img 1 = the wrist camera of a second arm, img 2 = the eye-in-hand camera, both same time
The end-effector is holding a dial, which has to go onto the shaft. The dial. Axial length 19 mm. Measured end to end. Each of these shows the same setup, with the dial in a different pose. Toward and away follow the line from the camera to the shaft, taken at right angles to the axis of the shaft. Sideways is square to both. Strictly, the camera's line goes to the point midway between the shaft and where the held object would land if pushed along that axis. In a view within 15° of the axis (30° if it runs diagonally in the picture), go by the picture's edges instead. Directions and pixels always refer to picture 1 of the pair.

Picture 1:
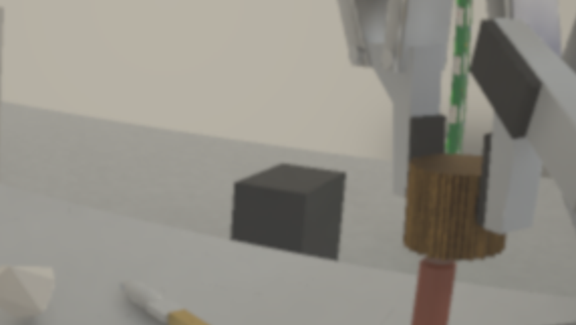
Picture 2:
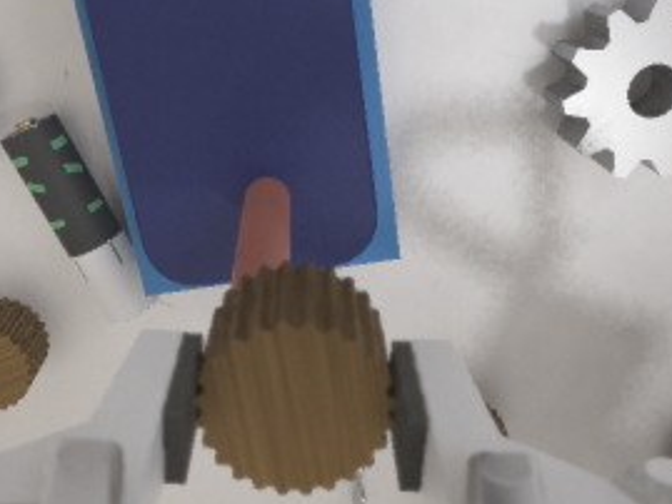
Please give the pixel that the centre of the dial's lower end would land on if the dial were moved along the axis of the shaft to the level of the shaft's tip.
(451, 266)

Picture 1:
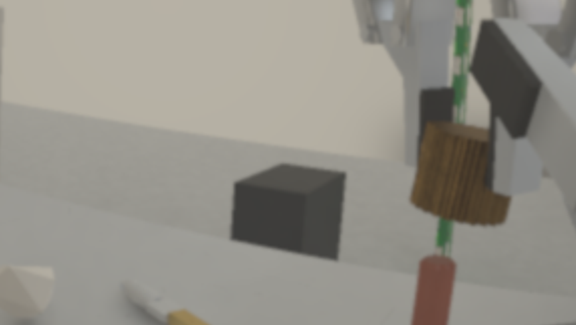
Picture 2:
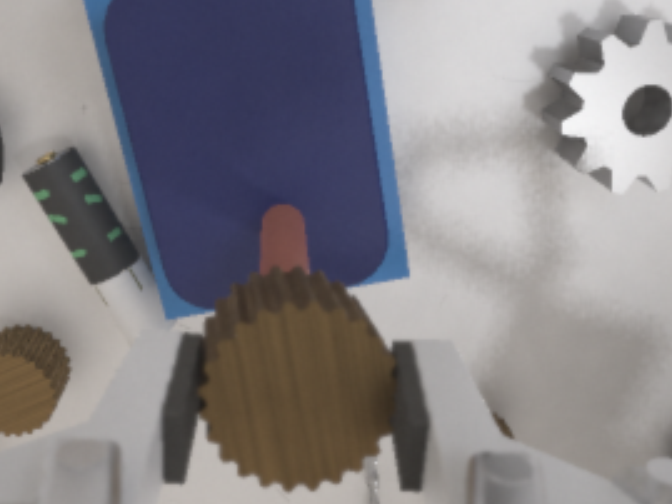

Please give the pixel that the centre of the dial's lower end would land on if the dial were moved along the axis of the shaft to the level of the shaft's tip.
(451, 256)
